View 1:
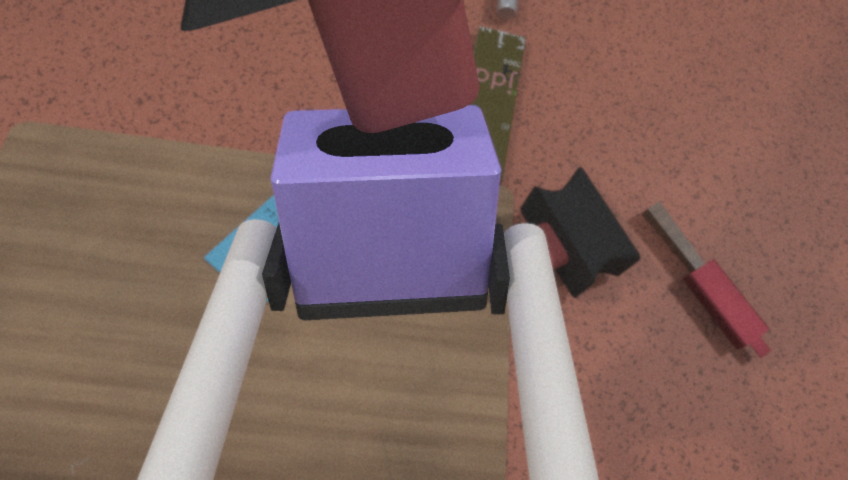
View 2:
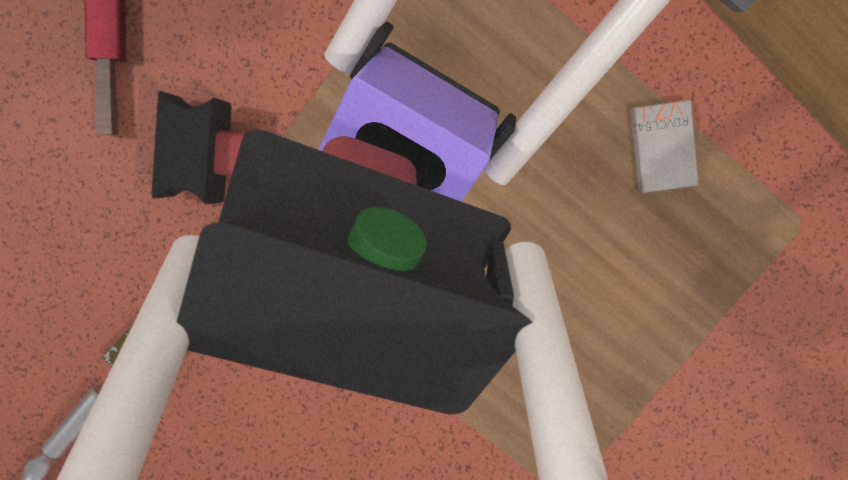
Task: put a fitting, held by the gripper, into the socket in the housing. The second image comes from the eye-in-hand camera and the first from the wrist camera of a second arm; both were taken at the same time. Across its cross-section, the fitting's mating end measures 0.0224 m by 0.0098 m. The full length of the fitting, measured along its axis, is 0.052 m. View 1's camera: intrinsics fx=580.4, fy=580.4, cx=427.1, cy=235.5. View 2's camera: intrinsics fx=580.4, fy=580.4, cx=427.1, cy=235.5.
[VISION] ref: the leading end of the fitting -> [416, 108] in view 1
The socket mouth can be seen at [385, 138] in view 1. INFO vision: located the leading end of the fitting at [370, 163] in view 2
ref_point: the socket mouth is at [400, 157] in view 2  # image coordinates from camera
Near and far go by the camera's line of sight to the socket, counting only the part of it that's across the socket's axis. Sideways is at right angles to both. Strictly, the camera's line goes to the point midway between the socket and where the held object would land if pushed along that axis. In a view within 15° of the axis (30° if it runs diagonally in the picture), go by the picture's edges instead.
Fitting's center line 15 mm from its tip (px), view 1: [392, 21]
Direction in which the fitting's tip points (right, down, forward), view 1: [0.22, 0.74, 0.64]
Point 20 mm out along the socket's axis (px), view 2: [379, 198]
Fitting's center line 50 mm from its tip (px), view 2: [354, 325]
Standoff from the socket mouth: 3.9 mm
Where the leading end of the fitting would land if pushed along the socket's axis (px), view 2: [374, 156]
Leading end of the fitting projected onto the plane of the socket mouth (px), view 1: [416, 128]
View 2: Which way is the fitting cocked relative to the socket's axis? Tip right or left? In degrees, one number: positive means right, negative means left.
-13
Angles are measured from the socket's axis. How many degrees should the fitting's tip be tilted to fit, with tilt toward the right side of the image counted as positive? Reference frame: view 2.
13°
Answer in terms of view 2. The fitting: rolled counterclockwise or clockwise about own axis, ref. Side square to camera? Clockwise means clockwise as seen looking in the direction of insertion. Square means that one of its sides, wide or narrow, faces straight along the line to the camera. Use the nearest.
Clockwise
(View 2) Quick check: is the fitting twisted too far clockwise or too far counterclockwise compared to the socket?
counterclockwise
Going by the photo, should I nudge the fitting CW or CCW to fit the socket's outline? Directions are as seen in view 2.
Nudge it 4° CW.
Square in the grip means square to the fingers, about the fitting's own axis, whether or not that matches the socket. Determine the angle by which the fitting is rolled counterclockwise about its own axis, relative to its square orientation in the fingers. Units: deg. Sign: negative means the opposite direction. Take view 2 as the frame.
-22
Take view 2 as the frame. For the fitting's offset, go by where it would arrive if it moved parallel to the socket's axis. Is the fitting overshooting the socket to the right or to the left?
left
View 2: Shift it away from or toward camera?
Toward
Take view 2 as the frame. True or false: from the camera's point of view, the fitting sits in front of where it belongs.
False
